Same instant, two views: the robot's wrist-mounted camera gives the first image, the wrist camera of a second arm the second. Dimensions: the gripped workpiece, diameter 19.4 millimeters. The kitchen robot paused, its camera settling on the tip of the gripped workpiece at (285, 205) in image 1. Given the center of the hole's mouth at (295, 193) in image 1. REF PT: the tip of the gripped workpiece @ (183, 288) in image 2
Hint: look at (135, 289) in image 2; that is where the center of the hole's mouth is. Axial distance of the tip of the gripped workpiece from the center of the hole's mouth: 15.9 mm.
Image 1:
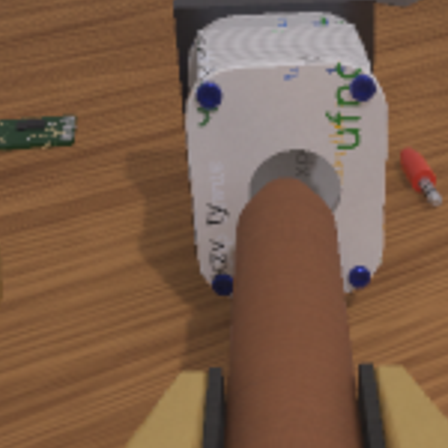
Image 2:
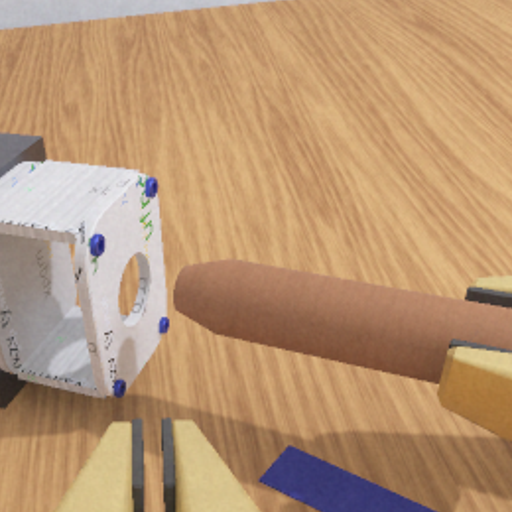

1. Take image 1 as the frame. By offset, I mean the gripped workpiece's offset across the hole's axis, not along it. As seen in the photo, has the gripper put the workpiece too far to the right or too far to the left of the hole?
It has put it too far to the left.
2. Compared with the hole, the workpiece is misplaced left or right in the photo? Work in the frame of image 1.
Left
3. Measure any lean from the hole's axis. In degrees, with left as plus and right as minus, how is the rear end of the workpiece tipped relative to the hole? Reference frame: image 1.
+2.9°
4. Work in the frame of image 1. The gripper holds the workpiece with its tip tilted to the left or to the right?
The tip is tilted to the right.
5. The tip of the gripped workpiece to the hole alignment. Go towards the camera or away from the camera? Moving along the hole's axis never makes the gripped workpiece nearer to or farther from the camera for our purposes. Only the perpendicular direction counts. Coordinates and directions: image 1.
away
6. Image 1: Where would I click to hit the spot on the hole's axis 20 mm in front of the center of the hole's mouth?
(302, 236)
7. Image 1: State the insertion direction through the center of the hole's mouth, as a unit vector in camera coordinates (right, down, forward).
[-0.08, -0.57, 0.82]
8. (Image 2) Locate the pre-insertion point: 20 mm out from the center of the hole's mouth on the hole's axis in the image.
(202, 301)
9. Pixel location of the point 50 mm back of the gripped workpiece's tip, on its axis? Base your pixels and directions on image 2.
(377, 327)
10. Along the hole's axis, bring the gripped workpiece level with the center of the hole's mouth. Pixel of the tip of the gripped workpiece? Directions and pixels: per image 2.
(128, 279)
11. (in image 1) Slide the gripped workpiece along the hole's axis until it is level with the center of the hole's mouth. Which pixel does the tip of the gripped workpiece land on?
(280, 172)
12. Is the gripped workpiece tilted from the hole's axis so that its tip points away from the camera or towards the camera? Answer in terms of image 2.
away
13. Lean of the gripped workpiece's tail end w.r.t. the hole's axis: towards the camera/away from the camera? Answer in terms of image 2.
towards
